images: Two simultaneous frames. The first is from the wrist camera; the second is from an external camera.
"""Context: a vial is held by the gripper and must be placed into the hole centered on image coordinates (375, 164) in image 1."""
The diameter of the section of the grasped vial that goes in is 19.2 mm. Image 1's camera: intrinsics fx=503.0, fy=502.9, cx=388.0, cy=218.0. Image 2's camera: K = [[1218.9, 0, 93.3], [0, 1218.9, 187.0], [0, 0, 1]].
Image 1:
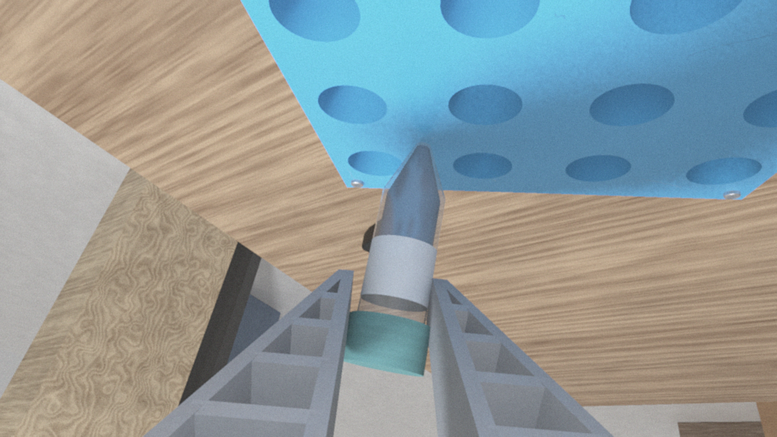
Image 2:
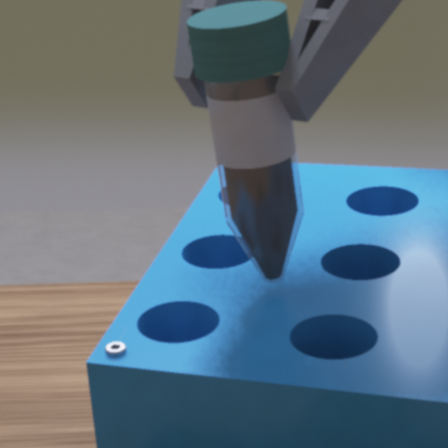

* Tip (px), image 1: [423, 146]
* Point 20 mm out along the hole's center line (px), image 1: [369, 216]
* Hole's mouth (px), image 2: [178, 321]
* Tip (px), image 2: [273, 278]
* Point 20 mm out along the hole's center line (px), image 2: [171, 248]
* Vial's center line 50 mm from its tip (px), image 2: [246, 89]
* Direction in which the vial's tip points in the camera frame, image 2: [0.18, 0.92, 0.35]
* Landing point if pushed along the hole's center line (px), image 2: [274, 289]
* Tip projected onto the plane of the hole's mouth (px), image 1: [424, 137]
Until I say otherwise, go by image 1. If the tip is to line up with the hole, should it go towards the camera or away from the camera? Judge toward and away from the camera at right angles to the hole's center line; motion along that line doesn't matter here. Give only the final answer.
Away
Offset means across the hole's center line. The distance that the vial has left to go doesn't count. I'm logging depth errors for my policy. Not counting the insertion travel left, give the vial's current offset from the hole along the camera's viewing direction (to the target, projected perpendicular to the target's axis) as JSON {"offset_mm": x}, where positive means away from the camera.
{"offset_mm": -23}
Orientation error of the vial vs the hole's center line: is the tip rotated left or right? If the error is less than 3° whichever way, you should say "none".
Right
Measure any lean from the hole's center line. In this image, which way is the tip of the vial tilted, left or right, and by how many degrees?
Right, 5 degrees
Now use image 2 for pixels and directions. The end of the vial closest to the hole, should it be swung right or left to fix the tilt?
It should be swung left.
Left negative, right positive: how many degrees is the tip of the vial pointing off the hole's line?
4°
